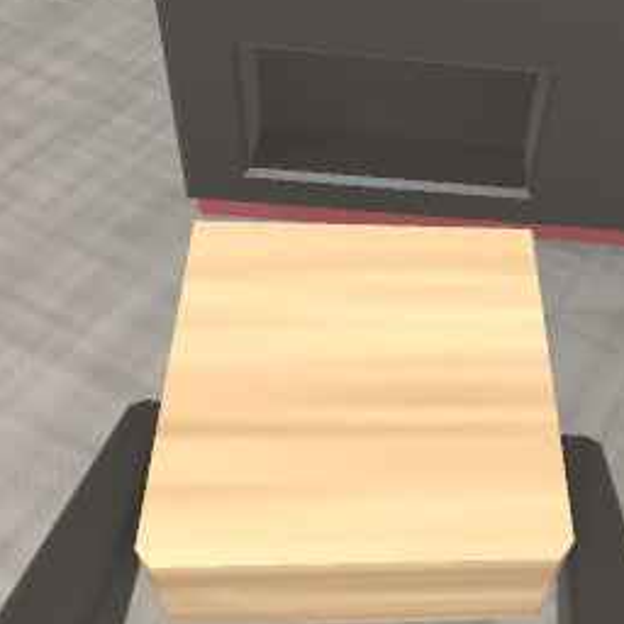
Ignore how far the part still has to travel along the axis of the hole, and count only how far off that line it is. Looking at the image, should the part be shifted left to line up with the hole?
No

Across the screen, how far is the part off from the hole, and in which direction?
2 mm to the left

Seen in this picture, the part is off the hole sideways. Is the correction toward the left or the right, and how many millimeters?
Toward the right, 2 mm

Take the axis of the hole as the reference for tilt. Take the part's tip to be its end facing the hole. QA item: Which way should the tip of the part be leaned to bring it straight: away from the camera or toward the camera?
The tip should be leaned 3° away from the camera.

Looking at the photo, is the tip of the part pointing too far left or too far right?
It's pointing too far left.

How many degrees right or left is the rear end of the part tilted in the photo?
4° right.

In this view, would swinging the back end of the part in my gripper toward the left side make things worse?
No
